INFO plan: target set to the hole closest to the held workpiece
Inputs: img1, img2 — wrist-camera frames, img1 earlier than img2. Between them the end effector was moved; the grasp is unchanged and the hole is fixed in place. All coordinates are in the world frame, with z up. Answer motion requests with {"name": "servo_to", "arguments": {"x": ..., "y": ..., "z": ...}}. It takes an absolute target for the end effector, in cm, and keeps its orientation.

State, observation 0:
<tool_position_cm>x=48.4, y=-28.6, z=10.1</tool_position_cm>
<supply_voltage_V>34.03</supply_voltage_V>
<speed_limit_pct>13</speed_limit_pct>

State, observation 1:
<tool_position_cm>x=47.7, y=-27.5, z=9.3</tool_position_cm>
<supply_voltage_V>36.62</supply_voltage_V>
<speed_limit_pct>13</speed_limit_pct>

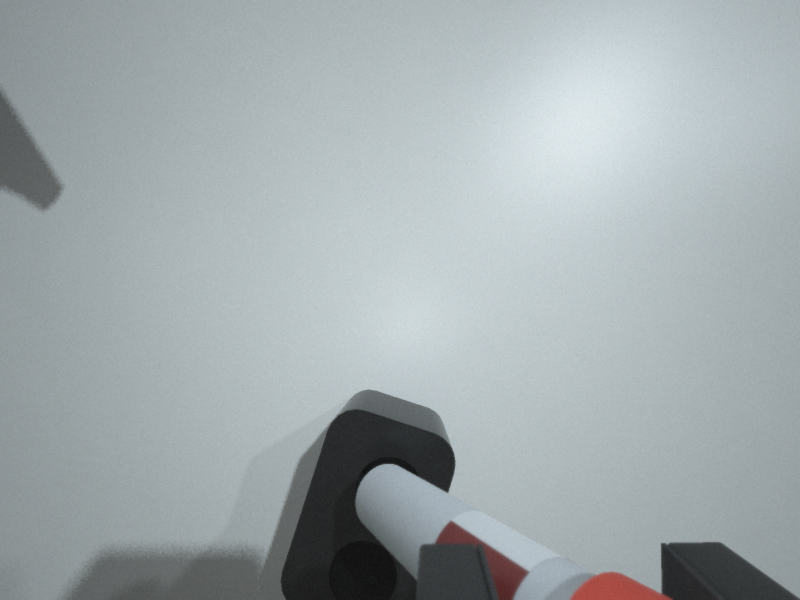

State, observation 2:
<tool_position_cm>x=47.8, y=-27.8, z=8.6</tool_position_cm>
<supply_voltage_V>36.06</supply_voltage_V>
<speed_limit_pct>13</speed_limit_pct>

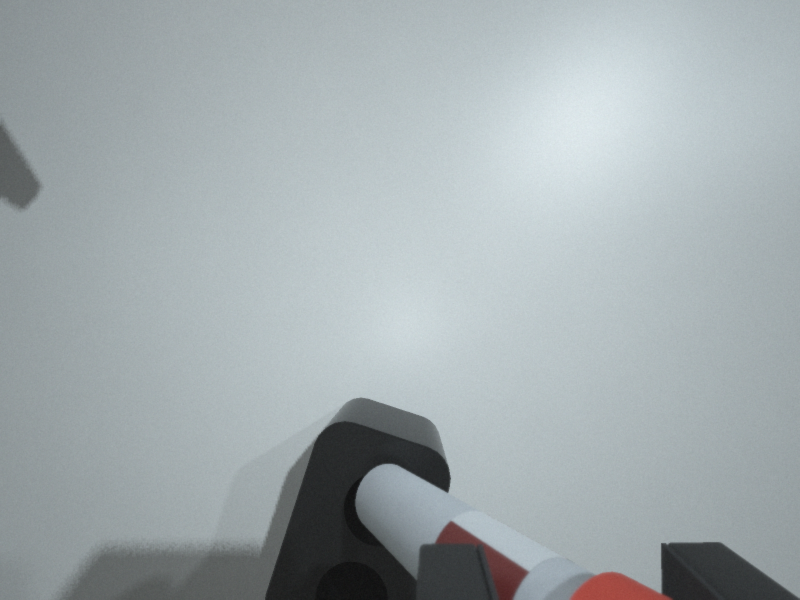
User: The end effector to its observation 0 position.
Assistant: {"name": "servo_to", "arguments": {"x": 48.4, "y": -28.6, "z": 10.1}}
